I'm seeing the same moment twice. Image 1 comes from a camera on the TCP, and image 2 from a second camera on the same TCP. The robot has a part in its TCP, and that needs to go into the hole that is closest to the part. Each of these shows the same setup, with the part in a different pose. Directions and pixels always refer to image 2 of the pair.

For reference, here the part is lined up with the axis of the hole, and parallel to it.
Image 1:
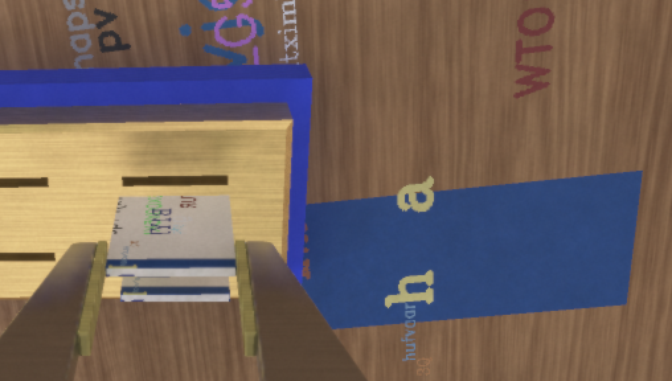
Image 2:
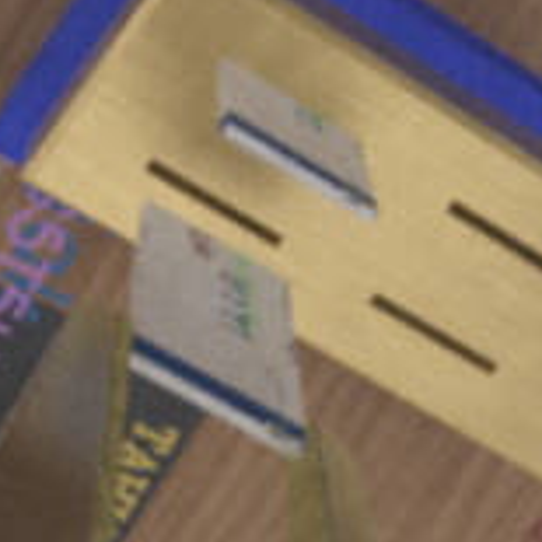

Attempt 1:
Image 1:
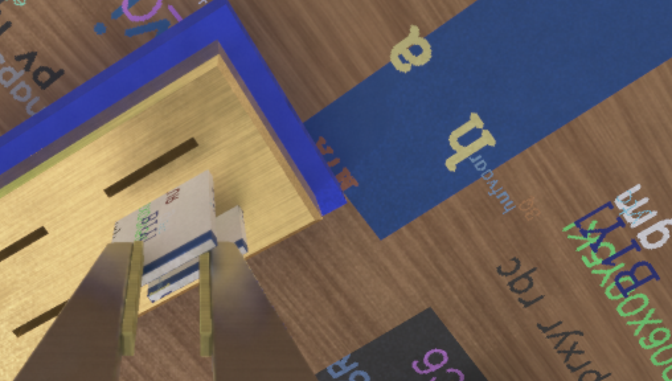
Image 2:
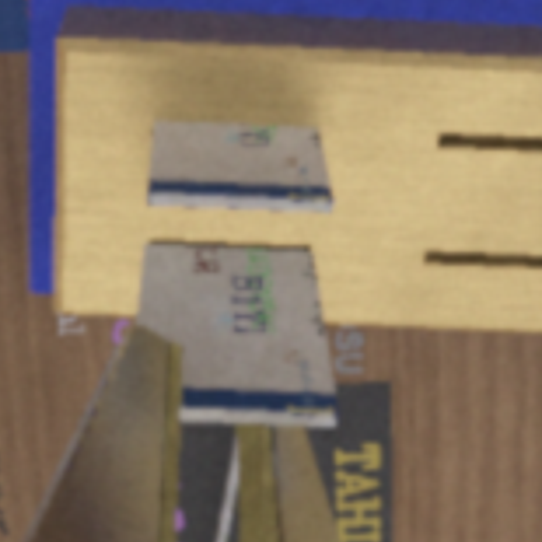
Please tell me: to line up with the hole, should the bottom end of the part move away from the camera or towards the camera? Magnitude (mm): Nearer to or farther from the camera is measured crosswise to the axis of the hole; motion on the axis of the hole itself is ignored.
away, 5.0 mm
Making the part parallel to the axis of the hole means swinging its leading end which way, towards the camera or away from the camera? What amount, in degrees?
0°
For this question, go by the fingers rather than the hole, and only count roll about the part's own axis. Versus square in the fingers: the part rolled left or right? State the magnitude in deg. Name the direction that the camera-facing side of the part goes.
left, 31°
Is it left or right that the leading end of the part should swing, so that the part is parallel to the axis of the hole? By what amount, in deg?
0°
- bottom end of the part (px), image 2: (228,253)
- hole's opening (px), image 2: (229,249)
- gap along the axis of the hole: 8.5 mm

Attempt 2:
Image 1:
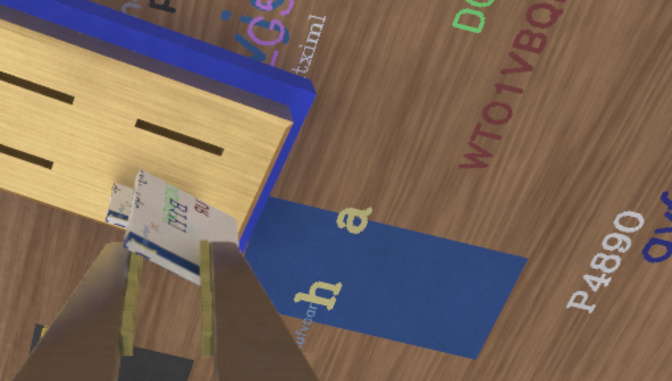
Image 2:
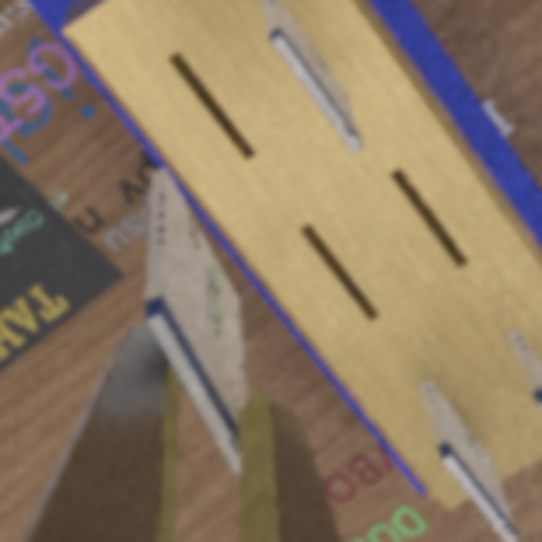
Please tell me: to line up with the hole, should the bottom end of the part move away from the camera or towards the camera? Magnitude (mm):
towards, 0.2 mm
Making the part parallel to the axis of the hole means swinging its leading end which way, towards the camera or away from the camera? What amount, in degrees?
0°
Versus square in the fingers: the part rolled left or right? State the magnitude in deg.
right, 30°
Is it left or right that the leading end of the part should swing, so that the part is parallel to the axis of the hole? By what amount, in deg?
0°
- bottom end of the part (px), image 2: (196,237)
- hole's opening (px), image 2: (212,106)
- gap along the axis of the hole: 40.8 mm

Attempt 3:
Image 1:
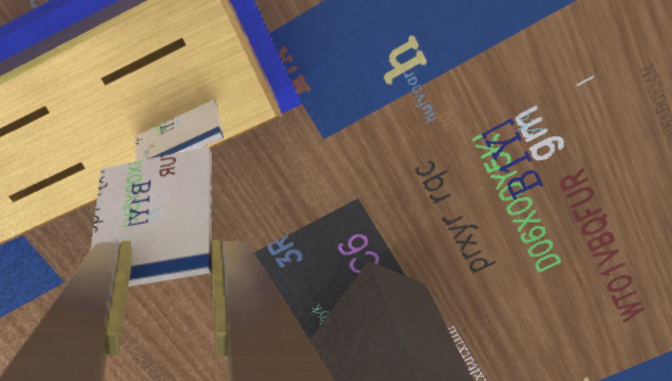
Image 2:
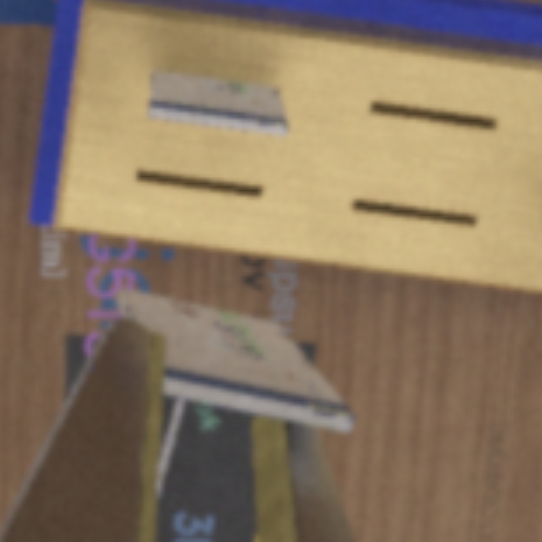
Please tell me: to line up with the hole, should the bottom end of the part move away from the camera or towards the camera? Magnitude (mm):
away, 2.7 mm
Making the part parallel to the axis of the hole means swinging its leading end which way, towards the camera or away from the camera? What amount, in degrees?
towards, 10°
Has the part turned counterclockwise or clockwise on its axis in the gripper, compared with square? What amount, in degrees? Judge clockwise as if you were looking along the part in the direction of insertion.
counterclockwise, 16°
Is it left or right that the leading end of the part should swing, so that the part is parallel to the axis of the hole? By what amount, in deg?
right, 12°
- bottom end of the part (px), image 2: (197,312)
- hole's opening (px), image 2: (199,183)
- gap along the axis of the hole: 51.5 mm

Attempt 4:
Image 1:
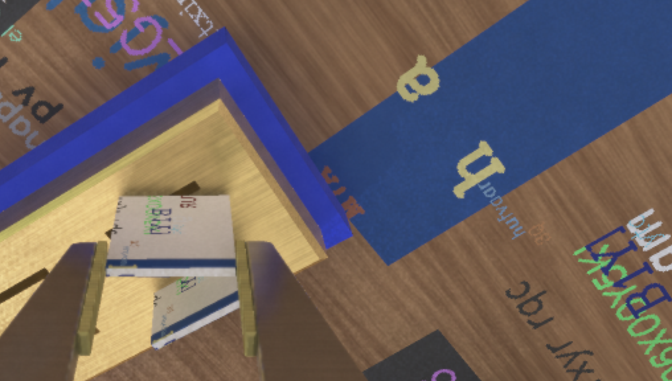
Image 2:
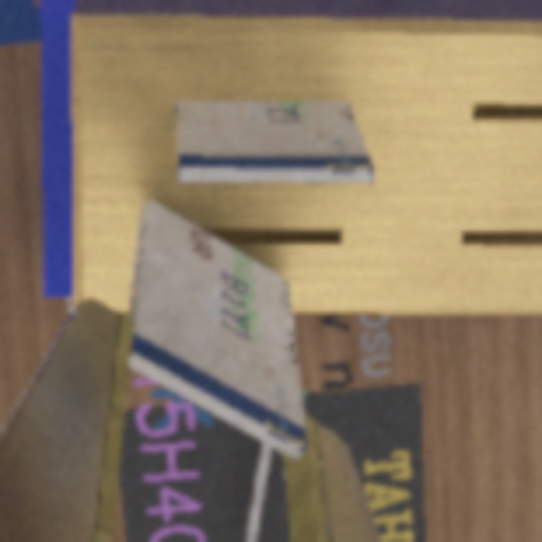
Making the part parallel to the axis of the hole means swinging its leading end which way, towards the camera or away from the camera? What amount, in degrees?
away, 3°
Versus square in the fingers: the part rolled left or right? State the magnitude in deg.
0°
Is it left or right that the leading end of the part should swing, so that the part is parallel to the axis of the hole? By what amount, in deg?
left, 2°
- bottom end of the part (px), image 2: (215,244)
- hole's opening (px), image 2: (257,236)
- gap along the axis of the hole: 1.6 mm
